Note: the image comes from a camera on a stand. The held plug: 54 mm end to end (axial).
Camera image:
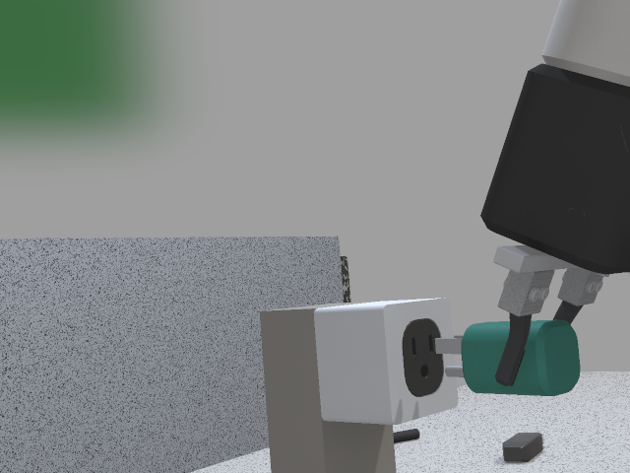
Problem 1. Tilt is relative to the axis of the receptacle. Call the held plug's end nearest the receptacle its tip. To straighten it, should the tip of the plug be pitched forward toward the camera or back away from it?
The tip should be pitched forward toward the camera.
